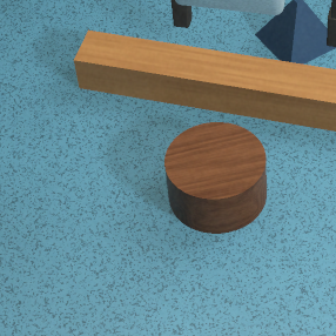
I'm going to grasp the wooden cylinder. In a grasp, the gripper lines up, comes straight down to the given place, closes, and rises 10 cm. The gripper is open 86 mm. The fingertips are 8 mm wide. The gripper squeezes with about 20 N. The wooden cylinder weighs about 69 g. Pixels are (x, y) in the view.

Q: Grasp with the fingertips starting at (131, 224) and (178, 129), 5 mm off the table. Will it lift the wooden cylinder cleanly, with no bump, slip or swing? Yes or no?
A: No
